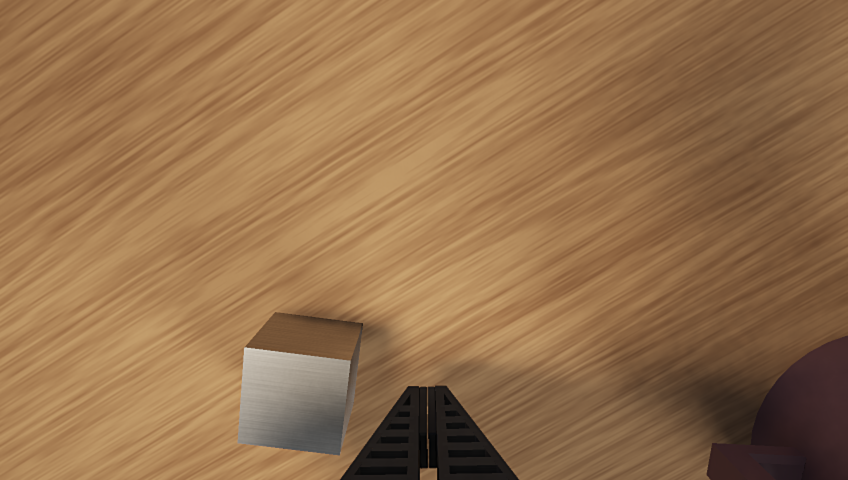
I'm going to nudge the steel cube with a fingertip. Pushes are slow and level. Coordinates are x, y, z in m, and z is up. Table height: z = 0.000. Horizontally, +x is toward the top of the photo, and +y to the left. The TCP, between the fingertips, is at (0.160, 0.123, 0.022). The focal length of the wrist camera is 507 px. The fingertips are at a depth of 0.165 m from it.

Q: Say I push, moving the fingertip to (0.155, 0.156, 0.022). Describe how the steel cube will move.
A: It slides, and turns clockwise by about 20° (seen from above).

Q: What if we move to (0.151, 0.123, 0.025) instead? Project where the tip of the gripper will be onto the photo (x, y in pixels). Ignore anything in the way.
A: (425, 432)

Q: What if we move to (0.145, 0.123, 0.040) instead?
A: (427, 479)
